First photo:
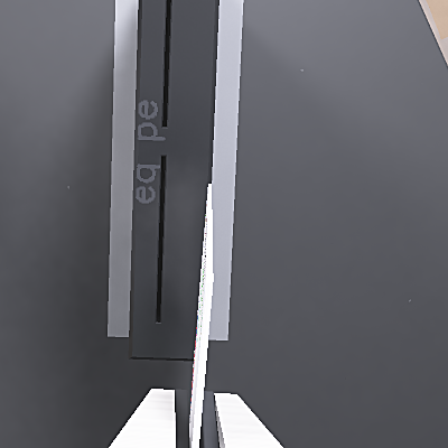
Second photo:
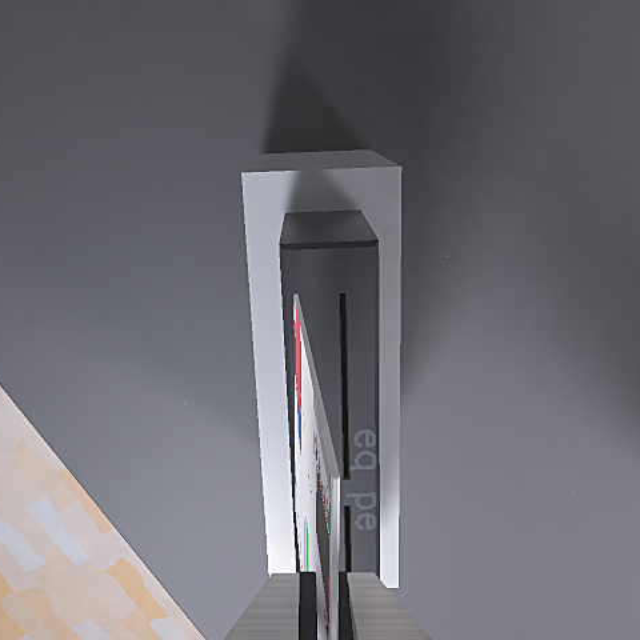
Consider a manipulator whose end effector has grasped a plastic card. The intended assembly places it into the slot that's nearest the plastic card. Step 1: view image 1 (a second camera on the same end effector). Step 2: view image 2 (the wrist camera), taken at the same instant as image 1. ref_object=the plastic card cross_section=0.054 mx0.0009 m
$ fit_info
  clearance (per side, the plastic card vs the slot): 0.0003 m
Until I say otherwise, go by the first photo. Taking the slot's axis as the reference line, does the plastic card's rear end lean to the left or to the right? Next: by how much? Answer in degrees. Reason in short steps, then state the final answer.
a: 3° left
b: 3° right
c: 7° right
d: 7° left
Leading end at (202, 277)
50 mm back along its center line: (198, 356)
If it were straight, that would be at (214, 344)
The difference has a component of 15.7 px to the left
At about 5.16 px/mm, that's 15.7 / 5.16 = 3.0 mm
Its rear end leans asin(3.0 / 50) = 3° that way, so its leading end points to the right
Answer: a
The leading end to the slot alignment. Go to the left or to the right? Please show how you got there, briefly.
Leading end at (202, 277), slot at (160, 240)
Gap along the axis ≈ 21.2 mm
Pushed straight in, it lands at (199, 260)
Its miss has a component of 38.2 px to the right
Scale that way ≈ 3.09 px/mm
Offset = 38.2 / 3.09 = 12.4 mm
Answer: left
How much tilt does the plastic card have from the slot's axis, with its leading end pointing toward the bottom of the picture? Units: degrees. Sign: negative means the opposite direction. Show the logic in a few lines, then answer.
Leading end at (202, 277)
50 mm back along its center line: (198, 356)
If it were straight, that would be at (214, 344)
The difference has a component of 12.7 px toward the bottom of the picture
At about 4.99 px/mm, that's 12.7 / 4.99 = 2.5 mm
Its rear end leans asin(2.5 / 50) = 3° that way, so its leading end points toward the top of the picture
Answer: -3
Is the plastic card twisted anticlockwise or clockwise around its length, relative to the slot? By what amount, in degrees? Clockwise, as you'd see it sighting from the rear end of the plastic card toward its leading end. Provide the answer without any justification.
clockwise, 2°
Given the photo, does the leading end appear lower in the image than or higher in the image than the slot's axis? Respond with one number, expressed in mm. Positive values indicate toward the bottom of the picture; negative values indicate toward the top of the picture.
+6.5
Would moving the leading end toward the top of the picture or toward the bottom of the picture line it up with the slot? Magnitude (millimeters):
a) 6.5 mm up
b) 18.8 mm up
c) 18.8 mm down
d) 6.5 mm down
a
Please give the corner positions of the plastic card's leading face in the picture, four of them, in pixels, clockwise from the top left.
(207, 188), (211, 188), (196, 361), (193, 361)
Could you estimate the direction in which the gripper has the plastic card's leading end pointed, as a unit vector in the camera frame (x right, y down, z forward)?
[0.06, -0.14, 0.99]
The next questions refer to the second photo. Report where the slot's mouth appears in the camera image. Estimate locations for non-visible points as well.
(344, 390)
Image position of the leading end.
(296, 405)
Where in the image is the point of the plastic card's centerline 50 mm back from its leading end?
(310, 520)
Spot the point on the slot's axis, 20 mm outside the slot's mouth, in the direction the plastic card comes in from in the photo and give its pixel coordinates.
(349, 424)
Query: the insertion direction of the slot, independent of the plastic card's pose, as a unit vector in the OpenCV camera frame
[0.00, -0.32, 0.95]
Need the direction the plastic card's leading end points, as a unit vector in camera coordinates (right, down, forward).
[-0.06, -0.26, 0.96]
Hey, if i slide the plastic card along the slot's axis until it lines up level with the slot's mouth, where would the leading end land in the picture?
(297, 371)
